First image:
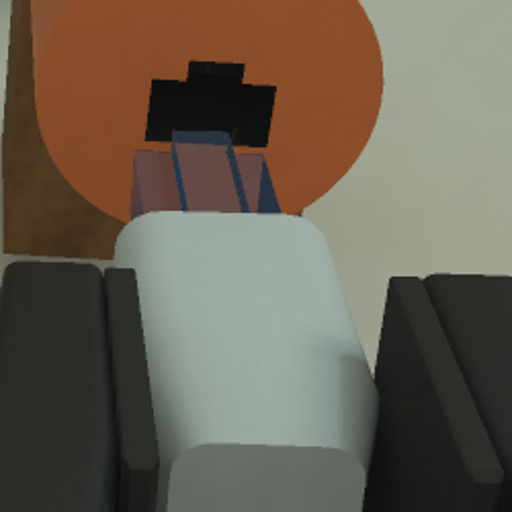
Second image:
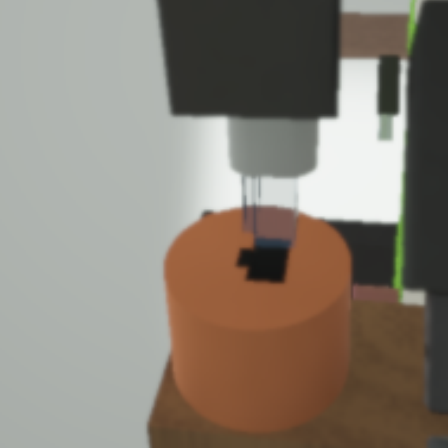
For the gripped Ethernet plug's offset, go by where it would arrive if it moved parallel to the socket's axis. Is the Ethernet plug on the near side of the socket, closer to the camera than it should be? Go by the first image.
No

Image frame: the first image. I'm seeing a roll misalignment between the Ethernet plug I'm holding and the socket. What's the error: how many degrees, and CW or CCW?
3° CCW

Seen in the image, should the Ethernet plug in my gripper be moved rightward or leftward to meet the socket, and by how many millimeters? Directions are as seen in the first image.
Rightward, 3 mm

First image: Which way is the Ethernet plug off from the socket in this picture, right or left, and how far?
Left, 3 mm
